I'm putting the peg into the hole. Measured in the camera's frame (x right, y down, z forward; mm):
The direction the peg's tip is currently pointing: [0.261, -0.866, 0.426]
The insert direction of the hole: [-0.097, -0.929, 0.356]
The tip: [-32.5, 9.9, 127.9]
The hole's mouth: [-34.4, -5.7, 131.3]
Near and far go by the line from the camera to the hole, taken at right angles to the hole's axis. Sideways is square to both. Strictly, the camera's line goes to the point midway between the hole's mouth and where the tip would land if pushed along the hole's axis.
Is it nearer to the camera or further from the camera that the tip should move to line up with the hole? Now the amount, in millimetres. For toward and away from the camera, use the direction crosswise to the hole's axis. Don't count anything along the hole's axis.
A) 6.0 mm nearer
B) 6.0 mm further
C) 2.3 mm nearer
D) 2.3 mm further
C
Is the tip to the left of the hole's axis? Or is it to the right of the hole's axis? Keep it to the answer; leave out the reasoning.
right
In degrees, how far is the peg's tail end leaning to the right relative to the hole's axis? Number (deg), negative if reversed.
-21
